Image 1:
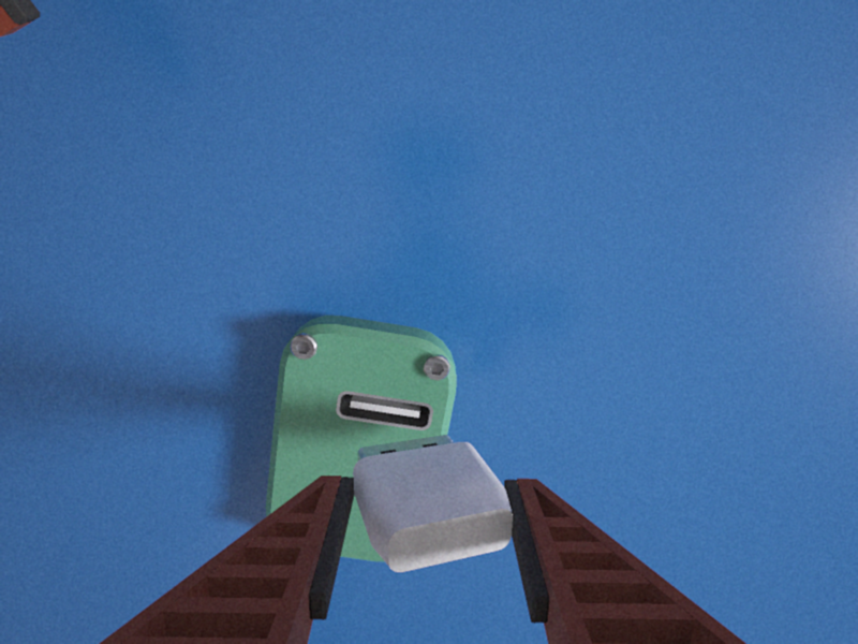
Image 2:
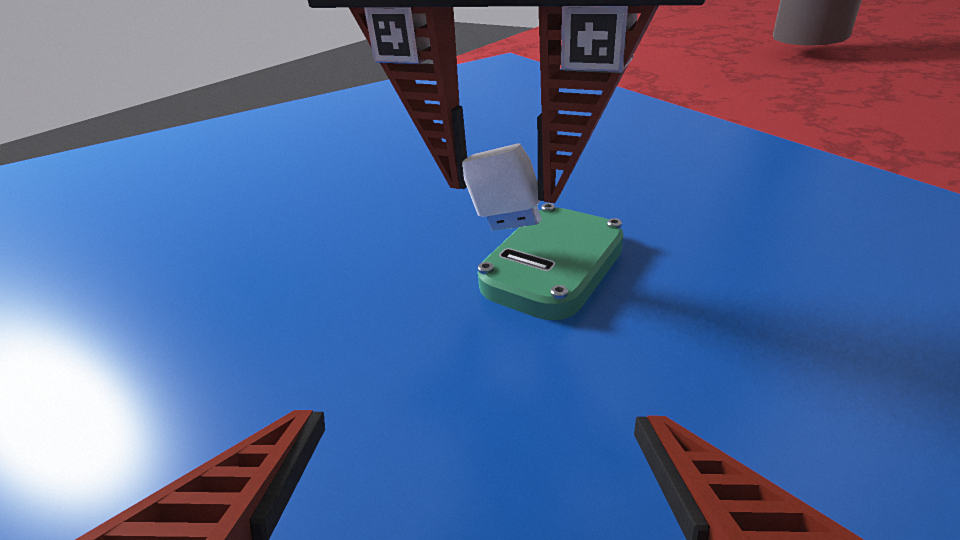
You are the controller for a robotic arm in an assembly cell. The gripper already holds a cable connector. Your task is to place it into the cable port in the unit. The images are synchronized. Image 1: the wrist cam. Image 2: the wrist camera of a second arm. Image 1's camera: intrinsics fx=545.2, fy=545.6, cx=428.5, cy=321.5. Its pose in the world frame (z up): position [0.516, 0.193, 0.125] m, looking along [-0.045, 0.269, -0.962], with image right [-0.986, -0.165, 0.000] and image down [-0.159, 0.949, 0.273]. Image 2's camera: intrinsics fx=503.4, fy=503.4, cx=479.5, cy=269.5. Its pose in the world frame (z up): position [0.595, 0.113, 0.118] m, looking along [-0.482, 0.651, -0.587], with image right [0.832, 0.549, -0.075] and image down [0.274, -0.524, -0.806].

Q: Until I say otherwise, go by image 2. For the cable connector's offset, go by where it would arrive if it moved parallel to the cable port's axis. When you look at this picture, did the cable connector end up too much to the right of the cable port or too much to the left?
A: left

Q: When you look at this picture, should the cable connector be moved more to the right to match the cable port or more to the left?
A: right

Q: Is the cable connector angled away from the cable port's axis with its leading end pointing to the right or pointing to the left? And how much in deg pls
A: right, 16°

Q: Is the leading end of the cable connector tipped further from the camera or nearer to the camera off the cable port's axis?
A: nearer

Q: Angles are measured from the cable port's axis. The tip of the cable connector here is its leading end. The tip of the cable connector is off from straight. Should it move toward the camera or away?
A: away

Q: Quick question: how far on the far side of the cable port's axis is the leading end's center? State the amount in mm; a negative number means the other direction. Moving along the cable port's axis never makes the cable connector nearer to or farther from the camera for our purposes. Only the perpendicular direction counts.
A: 5.1

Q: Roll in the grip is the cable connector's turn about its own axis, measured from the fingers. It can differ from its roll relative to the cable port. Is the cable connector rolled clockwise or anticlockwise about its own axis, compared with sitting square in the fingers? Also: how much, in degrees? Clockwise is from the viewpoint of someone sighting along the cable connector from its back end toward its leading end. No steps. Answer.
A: 0°

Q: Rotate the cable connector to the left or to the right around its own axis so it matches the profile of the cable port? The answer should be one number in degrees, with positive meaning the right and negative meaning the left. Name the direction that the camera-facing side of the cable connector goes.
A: -8

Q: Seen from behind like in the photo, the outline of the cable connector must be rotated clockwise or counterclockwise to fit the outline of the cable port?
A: clockwise
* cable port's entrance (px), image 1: (384, 410)
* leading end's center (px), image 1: (404, 450)
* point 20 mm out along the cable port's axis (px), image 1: (376, 454)
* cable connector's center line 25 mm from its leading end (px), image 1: (445, 526)
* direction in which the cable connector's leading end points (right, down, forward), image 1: [-0.32, -0.30, 0.90]
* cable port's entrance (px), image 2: (526, 259)
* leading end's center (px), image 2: (516, 225)
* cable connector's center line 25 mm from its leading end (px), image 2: (493, 162)
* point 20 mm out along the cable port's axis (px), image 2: (525, 212)
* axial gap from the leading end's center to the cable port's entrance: 12.0 mm
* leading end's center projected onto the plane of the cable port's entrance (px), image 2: (517, 251)
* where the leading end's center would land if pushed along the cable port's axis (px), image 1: (406, 424)

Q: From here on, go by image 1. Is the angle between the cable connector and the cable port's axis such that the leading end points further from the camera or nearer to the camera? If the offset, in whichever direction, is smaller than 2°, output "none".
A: none
